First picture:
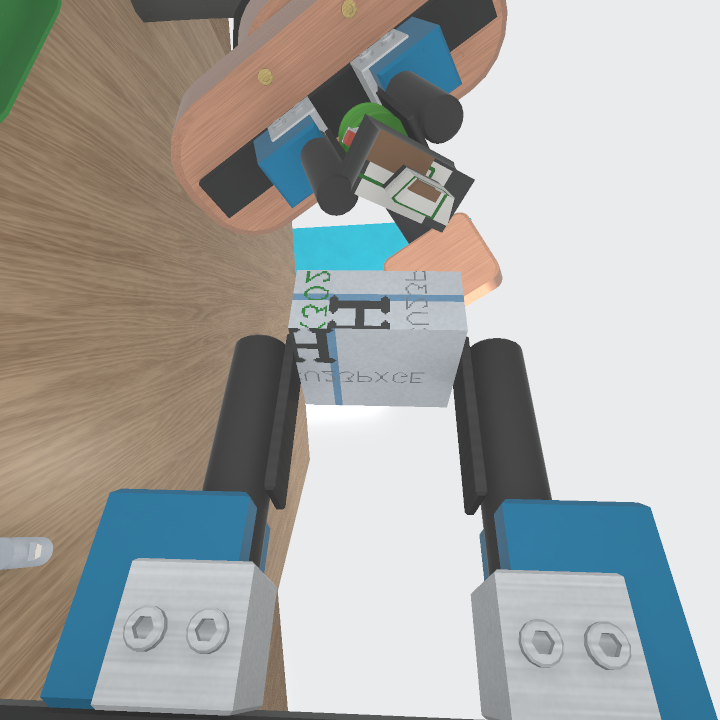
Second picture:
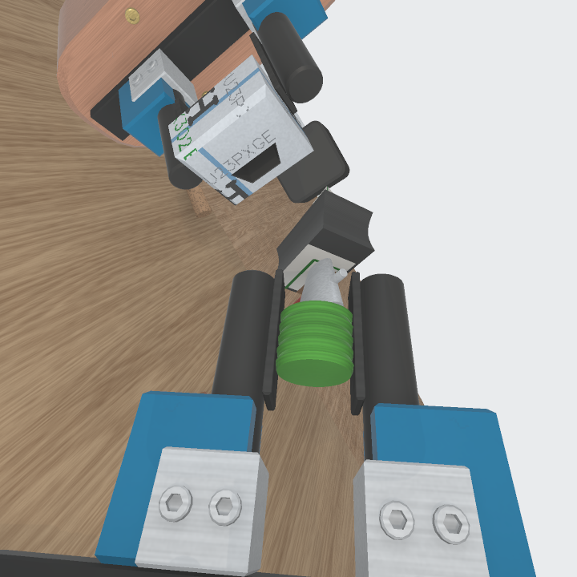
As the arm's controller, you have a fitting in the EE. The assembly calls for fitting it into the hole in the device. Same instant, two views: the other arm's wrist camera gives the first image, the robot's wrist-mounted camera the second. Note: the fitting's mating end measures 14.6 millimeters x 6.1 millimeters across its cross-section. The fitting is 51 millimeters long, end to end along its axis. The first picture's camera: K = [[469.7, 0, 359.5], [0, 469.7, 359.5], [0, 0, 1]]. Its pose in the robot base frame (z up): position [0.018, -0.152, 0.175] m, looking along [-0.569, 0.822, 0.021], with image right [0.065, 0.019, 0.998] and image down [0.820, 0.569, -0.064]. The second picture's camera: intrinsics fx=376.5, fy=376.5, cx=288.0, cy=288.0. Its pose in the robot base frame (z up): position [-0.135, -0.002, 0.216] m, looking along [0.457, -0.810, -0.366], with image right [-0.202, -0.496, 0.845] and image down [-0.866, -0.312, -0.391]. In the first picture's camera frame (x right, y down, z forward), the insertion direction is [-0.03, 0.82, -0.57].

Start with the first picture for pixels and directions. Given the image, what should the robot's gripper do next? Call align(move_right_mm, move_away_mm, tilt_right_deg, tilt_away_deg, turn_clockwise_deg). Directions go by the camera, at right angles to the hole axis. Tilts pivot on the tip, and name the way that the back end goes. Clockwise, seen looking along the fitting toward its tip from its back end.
align(-11.3, 8.5, 18, -12, 31)
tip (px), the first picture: [430, 203]
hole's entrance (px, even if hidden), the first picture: [379, 295]
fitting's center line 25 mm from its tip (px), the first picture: [394, 163]
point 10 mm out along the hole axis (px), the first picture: [379, 262]
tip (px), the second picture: [322, 206]
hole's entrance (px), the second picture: [259, 166]
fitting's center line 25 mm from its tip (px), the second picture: [318, 276]
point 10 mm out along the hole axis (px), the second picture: [268, 189]
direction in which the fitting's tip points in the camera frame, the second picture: [0.09, -0.83, 0.55]
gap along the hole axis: 18.3 mm
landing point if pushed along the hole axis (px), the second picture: [303, 164]
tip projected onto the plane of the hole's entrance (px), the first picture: [434, 263]
